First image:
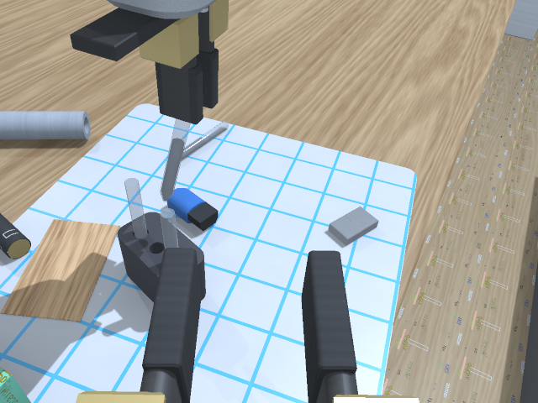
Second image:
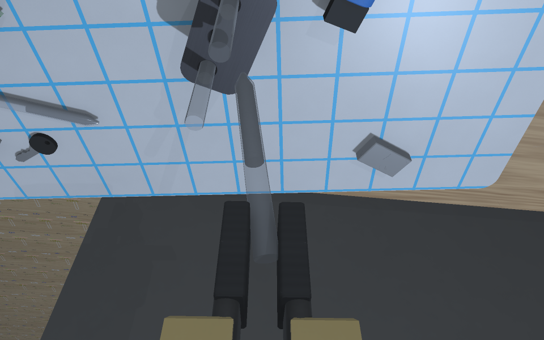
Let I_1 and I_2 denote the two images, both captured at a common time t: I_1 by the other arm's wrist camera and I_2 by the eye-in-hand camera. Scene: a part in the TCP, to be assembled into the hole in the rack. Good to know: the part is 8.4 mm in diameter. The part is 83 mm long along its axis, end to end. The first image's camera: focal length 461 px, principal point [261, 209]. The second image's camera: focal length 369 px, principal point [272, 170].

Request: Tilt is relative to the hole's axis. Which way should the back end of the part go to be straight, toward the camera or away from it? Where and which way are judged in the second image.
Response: Toward the camera, by 10°.
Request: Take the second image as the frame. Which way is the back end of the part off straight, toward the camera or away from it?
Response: Away from the camera, by 10°.
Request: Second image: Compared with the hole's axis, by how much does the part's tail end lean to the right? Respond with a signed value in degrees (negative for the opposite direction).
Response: 10
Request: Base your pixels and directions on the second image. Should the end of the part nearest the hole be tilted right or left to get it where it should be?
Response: right
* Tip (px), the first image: [164, 200]
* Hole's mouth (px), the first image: [156, 247]
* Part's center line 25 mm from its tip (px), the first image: [171, 170]
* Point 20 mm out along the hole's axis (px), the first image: [153, 227]
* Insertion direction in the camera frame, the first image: [-0.06, 0.71, 0.70]
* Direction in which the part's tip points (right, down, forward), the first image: [-0.30, 0.71, 0.63]
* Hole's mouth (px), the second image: [217, 38]
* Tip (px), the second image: [243, 73]
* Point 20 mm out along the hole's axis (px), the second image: [213, 58]
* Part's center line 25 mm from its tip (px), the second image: [248, 117]
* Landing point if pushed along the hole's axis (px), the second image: [246, 40]
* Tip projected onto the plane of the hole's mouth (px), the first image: [168, 233]
